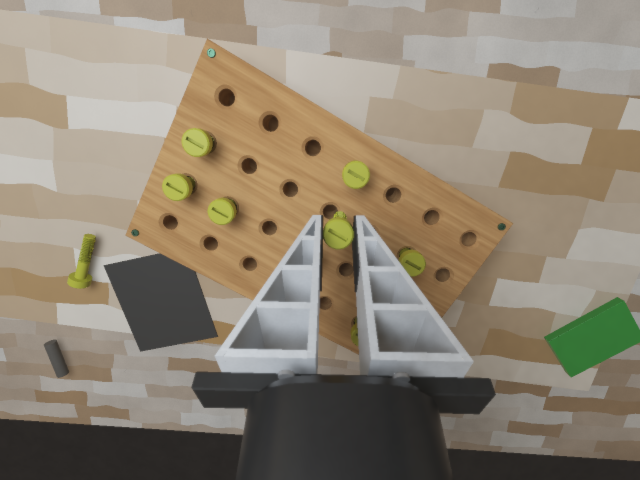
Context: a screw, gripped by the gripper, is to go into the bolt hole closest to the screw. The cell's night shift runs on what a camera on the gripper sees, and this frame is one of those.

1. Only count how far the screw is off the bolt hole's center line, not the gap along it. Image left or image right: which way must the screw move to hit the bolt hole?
Image left
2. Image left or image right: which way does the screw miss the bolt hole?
Image right
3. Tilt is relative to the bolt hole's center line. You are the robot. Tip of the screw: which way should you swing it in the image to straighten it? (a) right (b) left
b
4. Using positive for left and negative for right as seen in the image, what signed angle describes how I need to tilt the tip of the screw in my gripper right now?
3.2°
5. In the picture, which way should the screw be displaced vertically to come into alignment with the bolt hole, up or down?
Up
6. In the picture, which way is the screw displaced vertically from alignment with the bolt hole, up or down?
Down
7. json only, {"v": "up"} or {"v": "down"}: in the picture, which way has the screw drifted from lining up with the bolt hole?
{"v": "down"}
